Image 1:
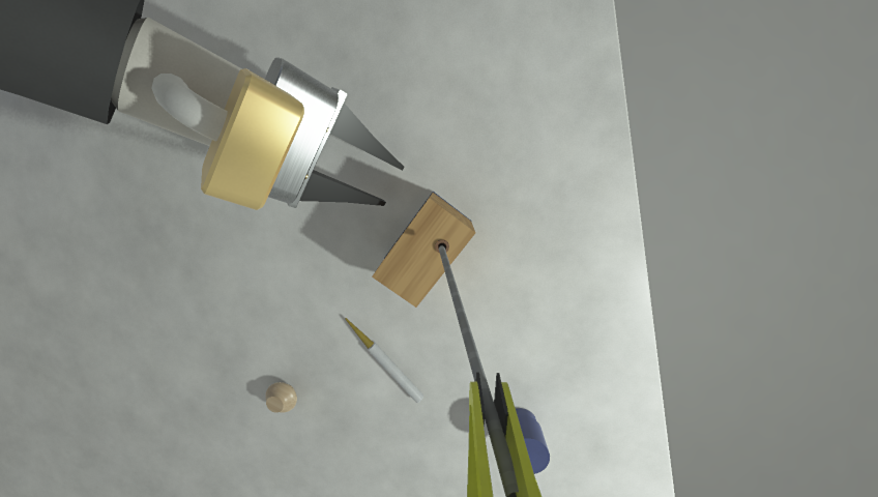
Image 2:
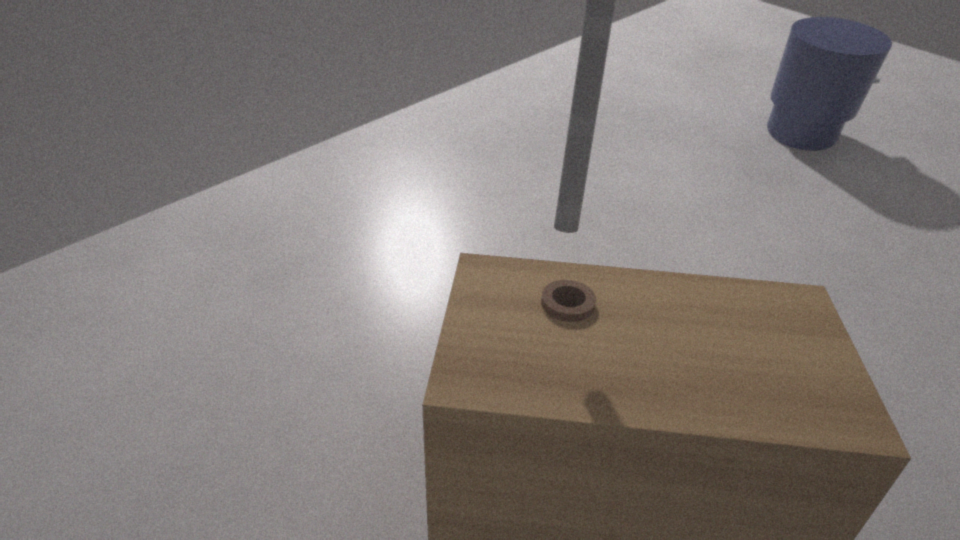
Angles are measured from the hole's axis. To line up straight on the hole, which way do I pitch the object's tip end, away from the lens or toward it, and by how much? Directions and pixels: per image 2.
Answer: Away from the lens, 11°

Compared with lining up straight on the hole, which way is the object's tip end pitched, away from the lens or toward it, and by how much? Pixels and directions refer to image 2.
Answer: Toward the lens, 11°

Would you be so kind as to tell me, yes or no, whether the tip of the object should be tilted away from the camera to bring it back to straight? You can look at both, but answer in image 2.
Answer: Yes

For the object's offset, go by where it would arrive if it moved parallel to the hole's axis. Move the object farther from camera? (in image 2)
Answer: Yes

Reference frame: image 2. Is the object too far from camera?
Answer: No

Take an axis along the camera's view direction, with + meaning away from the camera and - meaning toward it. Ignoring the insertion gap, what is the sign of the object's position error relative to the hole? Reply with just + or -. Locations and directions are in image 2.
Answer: -

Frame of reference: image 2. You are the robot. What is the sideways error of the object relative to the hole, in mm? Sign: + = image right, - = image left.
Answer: -2.3 mm
